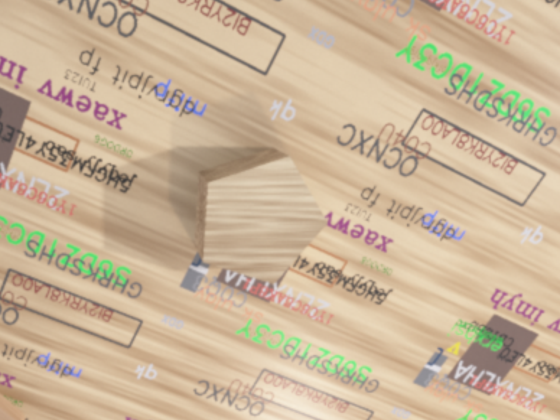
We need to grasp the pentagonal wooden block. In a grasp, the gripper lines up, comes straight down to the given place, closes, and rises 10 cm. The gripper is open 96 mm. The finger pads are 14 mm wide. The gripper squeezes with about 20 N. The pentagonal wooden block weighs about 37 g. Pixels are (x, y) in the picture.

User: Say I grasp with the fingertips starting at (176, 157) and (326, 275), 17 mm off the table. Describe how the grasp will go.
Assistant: It's held firmly, and lifts cleanly.
